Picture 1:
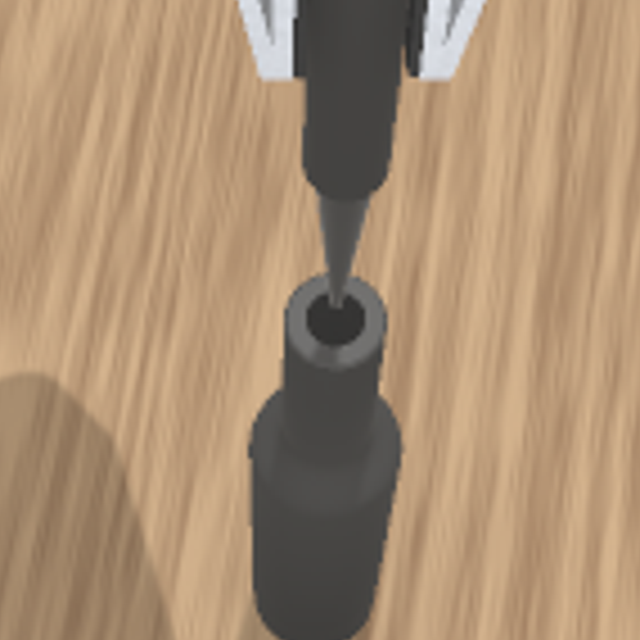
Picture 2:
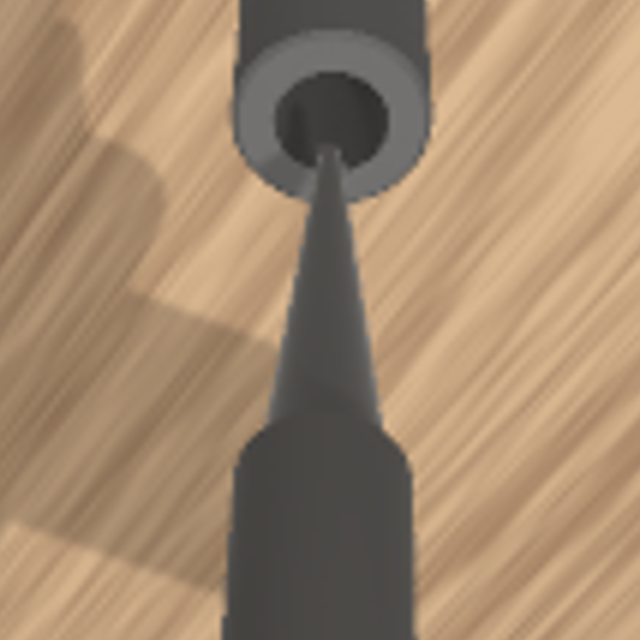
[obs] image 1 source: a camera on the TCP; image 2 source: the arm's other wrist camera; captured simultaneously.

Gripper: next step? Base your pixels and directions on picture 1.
It's lined up and straight, so guide it straight in.
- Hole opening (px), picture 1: (335, 318)
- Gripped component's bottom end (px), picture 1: (336, 303)
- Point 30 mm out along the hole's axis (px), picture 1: (347, 167)
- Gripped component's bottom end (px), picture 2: (329, 154)
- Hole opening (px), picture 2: (331, 122)
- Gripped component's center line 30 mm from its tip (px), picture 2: (321, 518)
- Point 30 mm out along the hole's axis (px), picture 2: (326, 468)
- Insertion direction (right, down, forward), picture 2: [0.04, -0.56, 0.83]
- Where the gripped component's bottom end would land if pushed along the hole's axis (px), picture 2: (330, 121)
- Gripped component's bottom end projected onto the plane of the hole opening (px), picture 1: (335, 318)

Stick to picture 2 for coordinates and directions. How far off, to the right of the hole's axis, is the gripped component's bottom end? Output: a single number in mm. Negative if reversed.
-0.1
